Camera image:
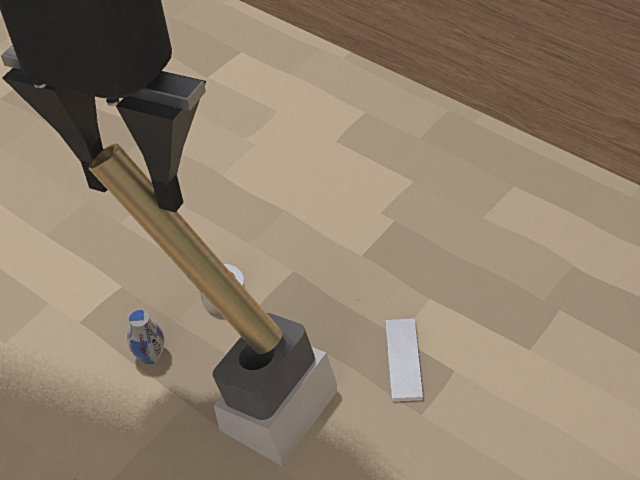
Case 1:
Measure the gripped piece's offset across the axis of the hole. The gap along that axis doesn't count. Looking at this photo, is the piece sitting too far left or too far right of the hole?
It's sitting too far right.
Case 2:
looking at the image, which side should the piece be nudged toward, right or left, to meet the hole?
left
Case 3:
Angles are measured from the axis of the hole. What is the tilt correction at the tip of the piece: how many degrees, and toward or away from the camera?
14° away from the camera
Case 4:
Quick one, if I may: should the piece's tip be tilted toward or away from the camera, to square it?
Away
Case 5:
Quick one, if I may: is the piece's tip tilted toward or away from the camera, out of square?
Toward
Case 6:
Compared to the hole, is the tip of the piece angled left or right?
Right.
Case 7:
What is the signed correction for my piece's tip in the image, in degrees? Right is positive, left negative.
-17°
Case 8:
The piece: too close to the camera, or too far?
Too far
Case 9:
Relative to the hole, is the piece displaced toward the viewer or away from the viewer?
Away from the viewer
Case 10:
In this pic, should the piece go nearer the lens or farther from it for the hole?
Nearer
